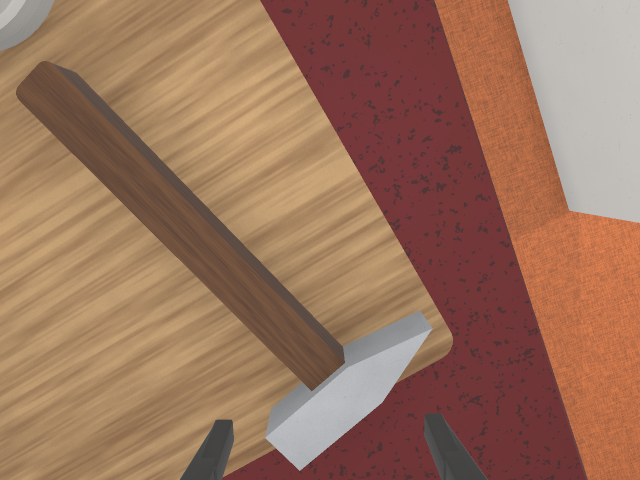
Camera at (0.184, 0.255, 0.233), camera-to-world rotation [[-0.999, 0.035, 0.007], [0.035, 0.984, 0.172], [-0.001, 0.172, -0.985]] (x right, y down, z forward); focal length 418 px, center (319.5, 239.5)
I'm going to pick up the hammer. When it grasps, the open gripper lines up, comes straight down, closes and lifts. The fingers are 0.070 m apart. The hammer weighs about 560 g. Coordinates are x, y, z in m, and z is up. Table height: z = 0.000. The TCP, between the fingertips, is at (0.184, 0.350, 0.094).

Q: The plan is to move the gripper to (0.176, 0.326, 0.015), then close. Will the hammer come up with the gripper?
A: No.

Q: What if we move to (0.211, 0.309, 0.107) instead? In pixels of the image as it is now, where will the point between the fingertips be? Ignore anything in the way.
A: (242, 338)

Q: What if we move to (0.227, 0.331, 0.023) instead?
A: (244, 315)

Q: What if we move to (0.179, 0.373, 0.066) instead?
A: (342, 435)

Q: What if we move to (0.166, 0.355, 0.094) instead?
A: (380, 438)
